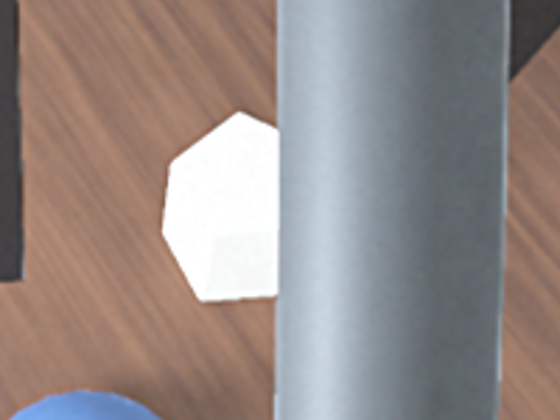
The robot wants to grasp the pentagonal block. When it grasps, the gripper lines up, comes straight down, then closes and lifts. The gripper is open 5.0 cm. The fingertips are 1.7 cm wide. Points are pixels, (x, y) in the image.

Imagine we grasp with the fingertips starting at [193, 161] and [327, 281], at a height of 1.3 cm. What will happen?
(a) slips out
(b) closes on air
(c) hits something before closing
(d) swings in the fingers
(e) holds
e
